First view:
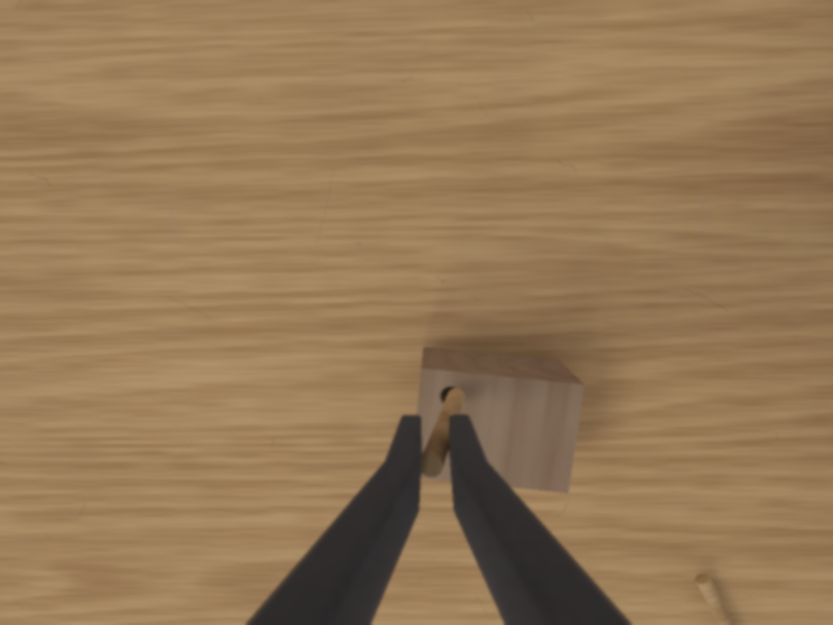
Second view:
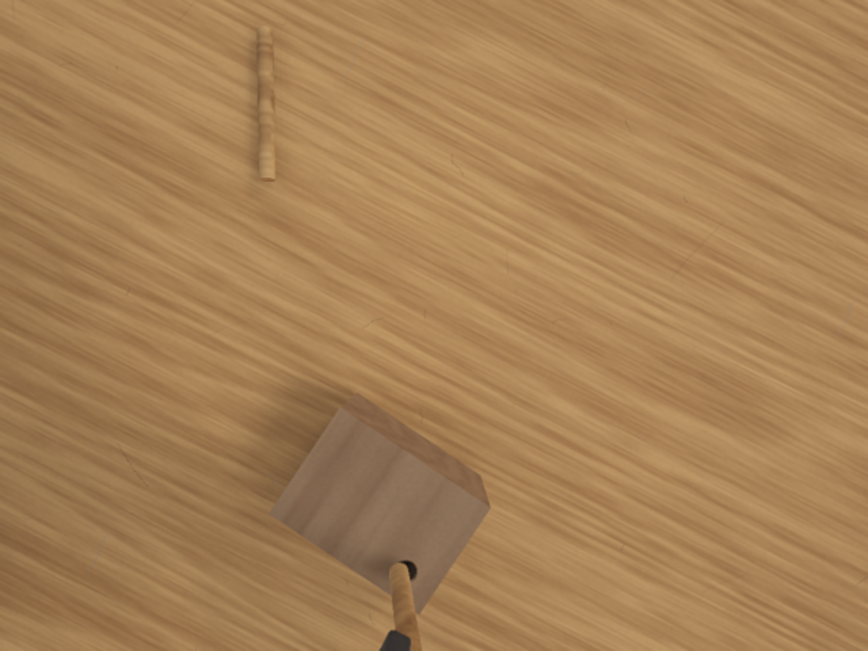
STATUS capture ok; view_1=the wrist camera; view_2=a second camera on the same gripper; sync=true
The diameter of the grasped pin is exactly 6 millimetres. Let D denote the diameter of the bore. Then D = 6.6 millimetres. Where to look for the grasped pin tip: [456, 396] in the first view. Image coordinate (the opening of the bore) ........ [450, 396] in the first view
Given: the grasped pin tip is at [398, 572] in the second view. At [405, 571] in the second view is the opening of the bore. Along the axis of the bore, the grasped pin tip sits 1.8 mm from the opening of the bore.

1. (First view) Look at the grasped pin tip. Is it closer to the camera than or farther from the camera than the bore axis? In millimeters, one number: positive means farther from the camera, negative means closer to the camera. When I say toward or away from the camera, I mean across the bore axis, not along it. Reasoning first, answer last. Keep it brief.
The first view: leading end at [456, 396], bore at [450, 396]
The second view: leading end at [398, 572], bore at [405, 571]
Let g be the gap along the axis, d the offset away from the first view's camera, and s the offset to the right in the first view
s ≈ 2.2 mm
In the first view it looks 0.4 mm out along the axis: 0.3 g + 0.95 d - 0.02 s = 0.4
In the second view it looks 0.4 mm out along the axis: 0.42 g - 0.88 d - 0.23 s = 0.4
Solving: g = 1.9 mm, d = -0.1 mm
So: -0.1
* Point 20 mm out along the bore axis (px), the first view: [452, 415]
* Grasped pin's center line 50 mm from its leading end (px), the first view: [434, 455]
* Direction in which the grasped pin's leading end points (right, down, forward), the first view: [0.18, -0.15, 0.97]
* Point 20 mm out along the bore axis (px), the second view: [401, 605]
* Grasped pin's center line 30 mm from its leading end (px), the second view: [407, 634]
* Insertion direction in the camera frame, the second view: [0.00, 0.00, 1.00]
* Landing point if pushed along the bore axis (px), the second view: [399, 569]
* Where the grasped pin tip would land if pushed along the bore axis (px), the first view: [456, 394]
